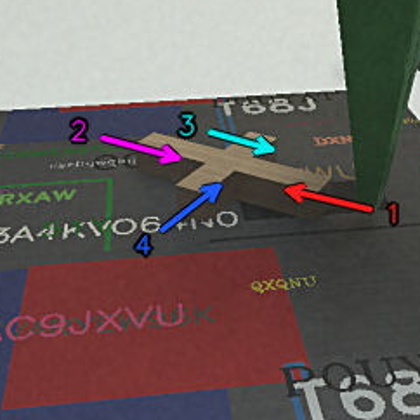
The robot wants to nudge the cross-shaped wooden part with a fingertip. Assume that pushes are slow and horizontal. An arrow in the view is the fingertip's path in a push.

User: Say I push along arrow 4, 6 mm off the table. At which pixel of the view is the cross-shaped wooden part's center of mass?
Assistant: (229, 174)

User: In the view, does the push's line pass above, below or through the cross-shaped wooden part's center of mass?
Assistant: Through it

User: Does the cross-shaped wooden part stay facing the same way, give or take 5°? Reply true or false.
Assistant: true
